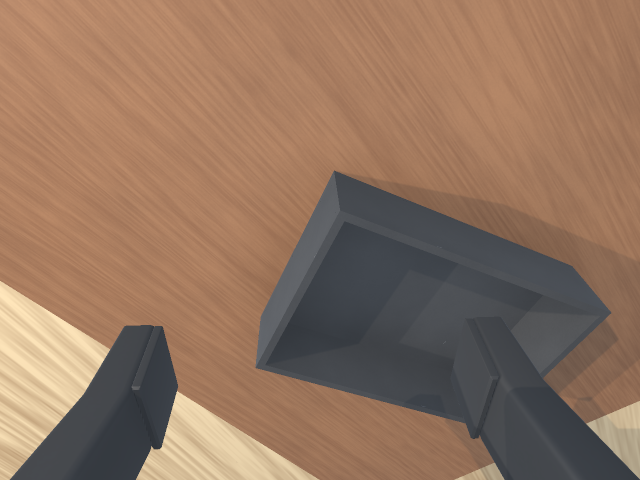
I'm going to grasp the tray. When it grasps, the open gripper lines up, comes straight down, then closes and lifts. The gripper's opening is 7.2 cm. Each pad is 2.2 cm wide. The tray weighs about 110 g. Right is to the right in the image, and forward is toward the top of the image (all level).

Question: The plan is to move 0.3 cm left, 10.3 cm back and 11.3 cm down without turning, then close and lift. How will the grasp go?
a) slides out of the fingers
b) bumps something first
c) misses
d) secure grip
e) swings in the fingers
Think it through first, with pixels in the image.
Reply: Open fingertips: (244, 331) and (367, 328)
Their height above the table: 1.1 cm
Way in: clear.
The fingers overlap it by 2.9 cm from their tips.
Width at the pads: 3.8 cm
Once gripped, the pads press on it about 20° from head-on.
Weight: about 110 g
Center of mass: (417, 307), 7.9 cm horizontally from the middle of where it's gripped
The pads can hold that.
Answer: d

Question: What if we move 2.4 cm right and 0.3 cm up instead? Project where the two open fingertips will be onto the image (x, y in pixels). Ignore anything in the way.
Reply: (265, 364) and (554, 356)

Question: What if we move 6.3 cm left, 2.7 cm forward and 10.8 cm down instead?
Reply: (68, 114) and (243, 113)

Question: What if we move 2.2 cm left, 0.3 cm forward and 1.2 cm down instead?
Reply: (95, 316) and (364, 310)
